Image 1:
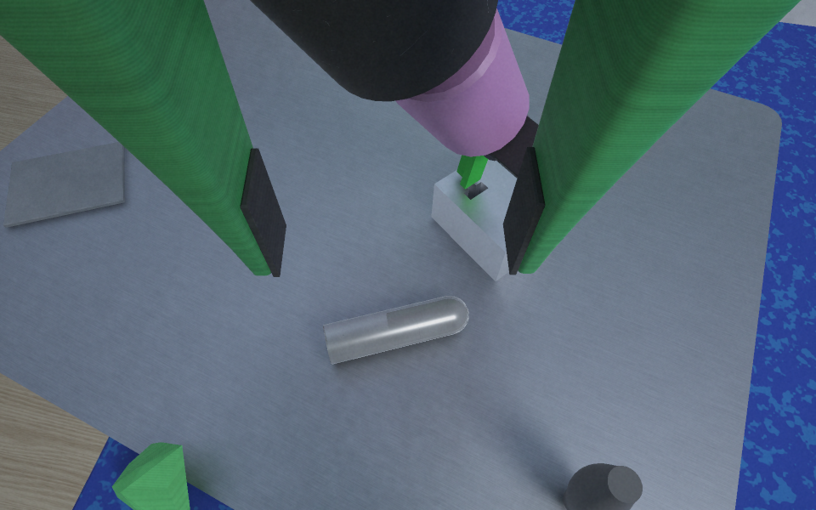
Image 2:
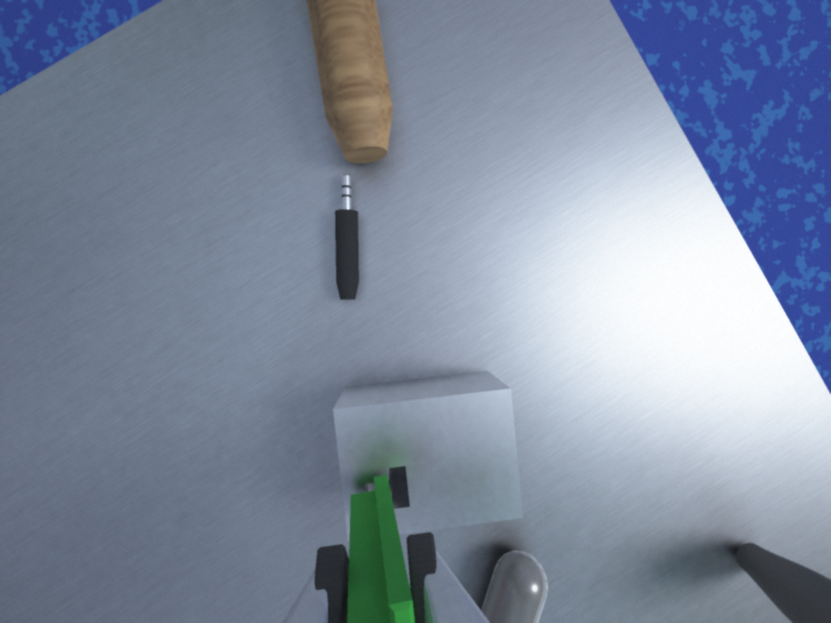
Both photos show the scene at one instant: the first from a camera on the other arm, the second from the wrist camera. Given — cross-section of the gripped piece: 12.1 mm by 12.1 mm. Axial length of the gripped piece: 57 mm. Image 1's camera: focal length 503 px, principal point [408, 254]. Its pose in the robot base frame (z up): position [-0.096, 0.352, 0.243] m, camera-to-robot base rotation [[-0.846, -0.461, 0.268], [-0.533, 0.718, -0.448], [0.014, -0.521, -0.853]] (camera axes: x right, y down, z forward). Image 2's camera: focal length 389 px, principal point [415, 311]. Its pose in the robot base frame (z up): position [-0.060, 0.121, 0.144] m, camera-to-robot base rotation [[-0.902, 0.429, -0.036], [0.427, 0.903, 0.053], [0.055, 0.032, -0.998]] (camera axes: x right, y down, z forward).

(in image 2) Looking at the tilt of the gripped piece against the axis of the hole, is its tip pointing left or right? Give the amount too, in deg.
Left, 5°

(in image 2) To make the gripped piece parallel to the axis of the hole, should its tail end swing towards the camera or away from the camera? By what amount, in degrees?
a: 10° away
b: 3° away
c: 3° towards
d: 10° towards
b

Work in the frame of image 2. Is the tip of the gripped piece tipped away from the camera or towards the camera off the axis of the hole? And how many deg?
Away, 3°

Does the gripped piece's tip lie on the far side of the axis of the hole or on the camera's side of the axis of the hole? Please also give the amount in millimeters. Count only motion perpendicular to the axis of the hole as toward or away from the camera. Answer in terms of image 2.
Far side, 1.2 mm

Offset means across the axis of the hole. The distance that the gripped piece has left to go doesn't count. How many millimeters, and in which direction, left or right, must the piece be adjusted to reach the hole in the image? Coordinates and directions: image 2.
5.2 mm, right

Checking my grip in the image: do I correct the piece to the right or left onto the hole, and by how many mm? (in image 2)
Right, 5.2 mm
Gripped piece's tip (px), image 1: [465, 178]
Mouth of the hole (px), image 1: [471, 186]
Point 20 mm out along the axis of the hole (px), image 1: [476, 162]
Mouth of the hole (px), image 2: [386, 489]
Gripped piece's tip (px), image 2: [370, 495]
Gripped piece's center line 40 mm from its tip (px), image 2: [377, 579]
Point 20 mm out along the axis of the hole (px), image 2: [385, 524]
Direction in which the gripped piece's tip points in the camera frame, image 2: [-0.15, 0.01, 0.99]
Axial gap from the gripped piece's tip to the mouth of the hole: 2.4 mm
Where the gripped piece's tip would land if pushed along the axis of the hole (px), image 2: [370, 491]
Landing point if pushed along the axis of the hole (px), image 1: [465, 180]

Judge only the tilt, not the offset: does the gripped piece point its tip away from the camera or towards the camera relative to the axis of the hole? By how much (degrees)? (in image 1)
Away, 2°

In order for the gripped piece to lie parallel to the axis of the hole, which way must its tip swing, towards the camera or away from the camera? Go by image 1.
Towards

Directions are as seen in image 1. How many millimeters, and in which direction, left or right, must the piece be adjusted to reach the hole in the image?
4.2 mm, right
